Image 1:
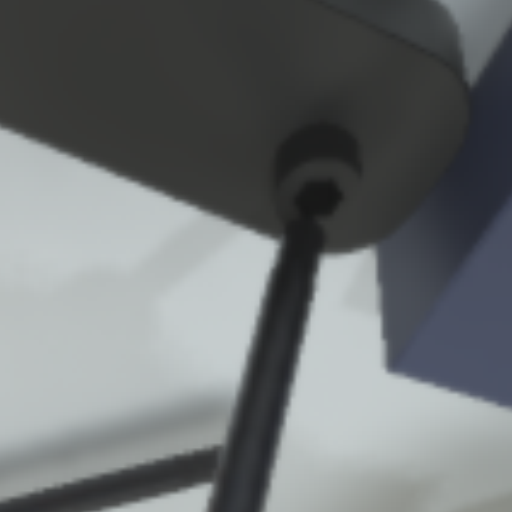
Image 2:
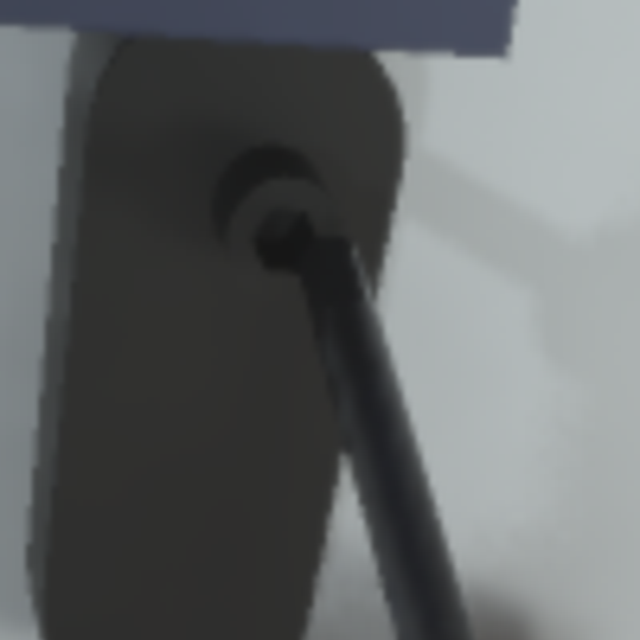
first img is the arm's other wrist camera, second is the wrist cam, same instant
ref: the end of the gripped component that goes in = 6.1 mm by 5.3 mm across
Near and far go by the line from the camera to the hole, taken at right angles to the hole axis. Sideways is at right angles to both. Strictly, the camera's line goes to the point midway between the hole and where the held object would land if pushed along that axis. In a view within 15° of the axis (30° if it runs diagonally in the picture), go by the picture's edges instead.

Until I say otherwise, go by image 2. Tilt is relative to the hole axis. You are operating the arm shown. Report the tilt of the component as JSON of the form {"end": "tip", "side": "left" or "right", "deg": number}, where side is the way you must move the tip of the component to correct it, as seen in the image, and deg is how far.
{"end": "tip", "side": "left", "deg": 7}
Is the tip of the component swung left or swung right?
It's swung right.
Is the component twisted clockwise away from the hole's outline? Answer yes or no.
No
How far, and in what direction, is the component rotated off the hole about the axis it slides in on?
10 degrees counterclockwise
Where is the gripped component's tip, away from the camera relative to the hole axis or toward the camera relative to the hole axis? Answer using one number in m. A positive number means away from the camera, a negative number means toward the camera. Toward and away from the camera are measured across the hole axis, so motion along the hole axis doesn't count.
0.0022
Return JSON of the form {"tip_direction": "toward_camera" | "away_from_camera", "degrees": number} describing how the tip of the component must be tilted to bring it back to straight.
{"tip_direction": "away_from_camera", "degrees": 9}
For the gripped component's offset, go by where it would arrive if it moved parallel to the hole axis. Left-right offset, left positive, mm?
-2.7 mm
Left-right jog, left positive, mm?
2.7 mm
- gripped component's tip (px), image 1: x=303, y=235
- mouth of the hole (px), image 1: x=318, y=199
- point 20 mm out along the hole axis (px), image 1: x=324, y=304
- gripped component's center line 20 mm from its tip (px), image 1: x=280, y=329
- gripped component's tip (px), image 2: x=328, y=261
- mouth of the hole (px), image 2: x=285, y=241
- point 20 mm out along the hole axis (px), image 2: x=332, y=341
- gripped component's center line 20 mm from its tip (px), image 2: x=369, y=405
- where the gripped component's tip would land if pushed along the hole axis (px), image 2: x=321, y=246
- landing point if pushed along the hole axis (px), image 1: x=302, y=220
